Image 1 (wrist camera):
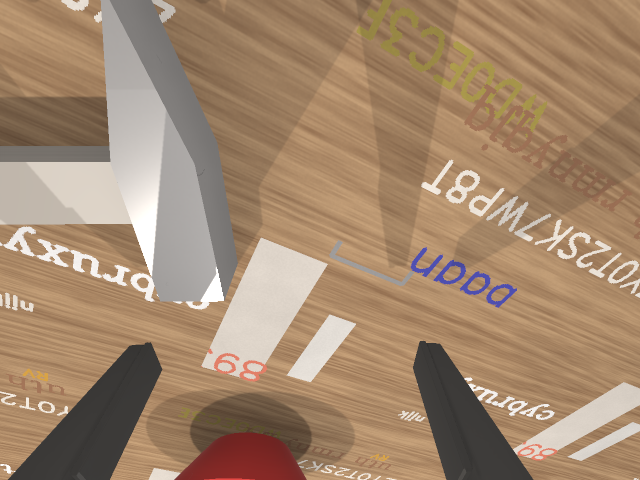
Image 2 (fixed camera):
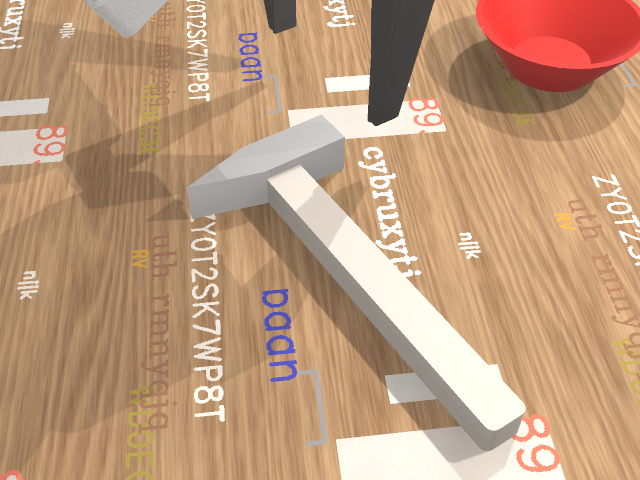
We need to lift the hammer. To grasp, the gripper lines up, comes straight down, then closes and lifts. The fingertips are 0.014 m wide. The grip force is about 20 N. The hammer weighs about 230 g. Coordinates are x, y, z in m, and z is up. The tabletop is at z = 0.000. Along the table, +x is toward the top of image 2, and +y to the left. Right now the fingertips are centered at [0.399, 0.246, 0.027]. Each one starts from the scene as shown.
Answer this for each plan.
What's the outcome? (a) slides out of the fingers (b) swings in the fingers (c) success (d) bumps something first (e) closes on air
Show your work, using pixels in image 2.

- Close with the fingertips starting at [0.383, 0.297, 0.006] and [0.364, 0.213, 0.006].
Open fingertips: [230, 123] and [395, 147]
Their height above the table: 0.006 m
Way in: clear.
The fingers overlap it by 0.014 m from their tips.
They meet a corner or a slope.
That's too steep for friction to hold.
Answer: a

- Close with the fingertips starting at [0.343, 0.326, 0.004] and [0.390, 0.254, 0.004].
Open fingertips: [165, 179] and [314, 118]
Their height above the table: 0.004 m
Way in: clear.
Between the pads: nothing. They close 0.010 m to the side of it.
Answer: e

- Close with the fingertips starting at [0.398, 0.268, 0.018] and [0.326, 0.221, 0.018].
Open fingertips: [286, 86] and [383, 183]
Their height above the table: 0.018 m
Way in: clear.
The fingers overlap it by 0.003 m from their tips.
Width at the pads: 0.019 m
Once gripped, the pads press on it head-on.
Weight: about 230 g
Center of mass: [288, 178], 0.031 m horizontally from the middle of where it's gripped
The pads can hold that.
Answer: c

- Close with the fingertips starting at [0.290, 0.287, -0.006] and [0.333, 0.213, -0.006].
Open fingertips: [239, 277] and [397, 208]
Their height above the table: -0.006 m
Way in: a finger hits the table at [408, 206].
Answer: d

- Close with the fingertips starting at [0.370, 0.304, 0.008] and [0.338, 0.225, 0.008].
Open fingertips: [214, 137] and [374, 181]
Their height above the table: 0.008 m
Way in: clear.
The fingers overlap it by 0.013 m from their tips.
Width at the pads: 0.031 m
Once gripped, the pads press on it head-on.
Weight: about 230 g
Center of mass: [288, 178], 0.016 m horizontally from the middle of where it's gripped
The pads can hold that.
Answer: c
